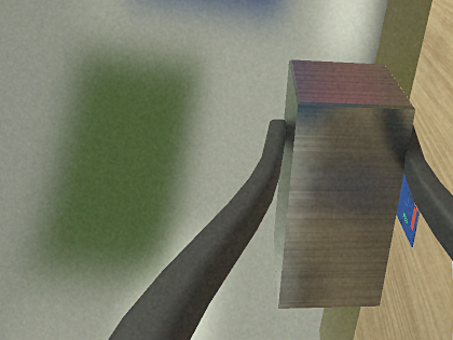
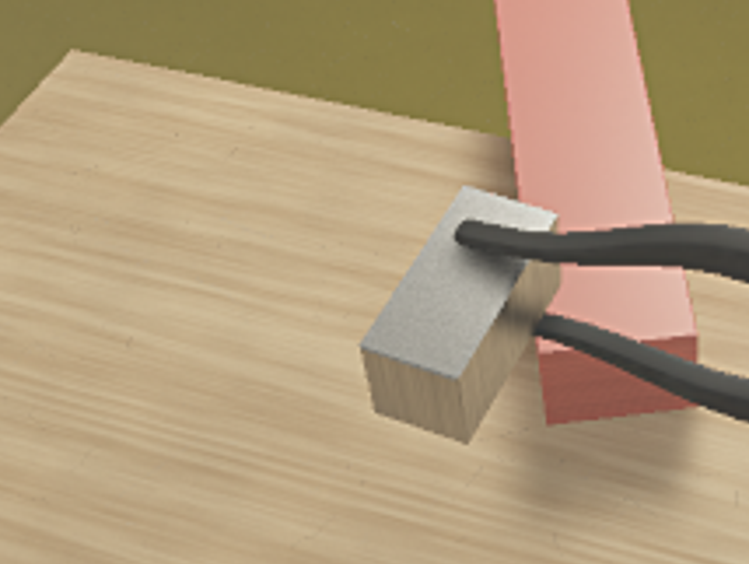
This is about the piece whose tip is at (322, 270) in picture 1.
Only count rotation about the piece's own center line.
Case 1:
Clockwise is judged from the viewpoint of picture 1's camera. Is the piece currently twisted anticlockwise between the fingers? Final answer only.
Yes

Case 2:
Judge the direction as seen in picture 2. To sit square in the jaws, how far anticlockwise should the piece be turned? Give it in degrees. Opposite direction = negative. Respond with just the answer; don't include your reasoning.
+8.3

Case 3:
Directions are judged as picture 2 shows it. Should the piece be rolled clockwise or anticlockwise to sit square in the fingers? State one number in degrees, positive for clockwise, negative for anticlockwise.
-8.3

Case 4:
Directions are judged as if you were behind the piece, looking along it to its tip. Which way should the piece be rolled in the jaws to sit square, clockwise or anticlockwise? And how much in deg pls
8.3° clockwise
